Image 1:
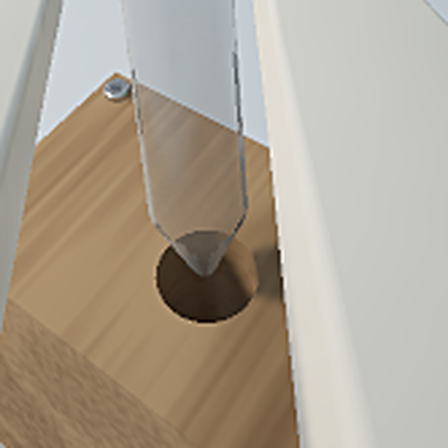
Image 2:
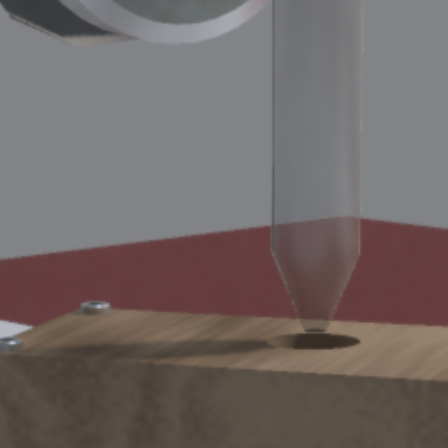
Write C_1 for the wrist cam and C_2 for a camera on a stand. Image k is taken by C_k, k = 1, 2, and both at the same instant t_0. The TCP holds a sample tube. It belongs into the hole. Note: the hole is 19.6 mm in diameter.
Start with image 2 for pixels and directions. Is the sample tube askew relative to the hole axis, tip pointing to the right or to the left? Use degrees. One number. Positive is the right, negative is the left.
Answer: -0.1
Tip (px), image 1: [204, 264]
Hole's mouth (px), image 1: [206, 274]
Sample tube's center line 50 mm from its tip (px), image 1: [183, 57]
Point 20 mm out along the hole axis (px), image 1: [199, 198]
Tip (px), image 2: [315, 330]
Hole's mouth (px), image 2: [313, 341]
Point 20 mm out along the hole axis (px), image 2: [314, 245]
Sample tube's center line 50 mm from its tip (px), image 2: [317, 88]
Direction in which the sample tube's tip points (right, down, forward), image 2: [0.01, 0.97, 0.24]
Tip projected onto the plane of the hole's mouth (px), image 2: [315, 341]
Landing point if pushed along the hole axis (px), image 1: [205, 272]
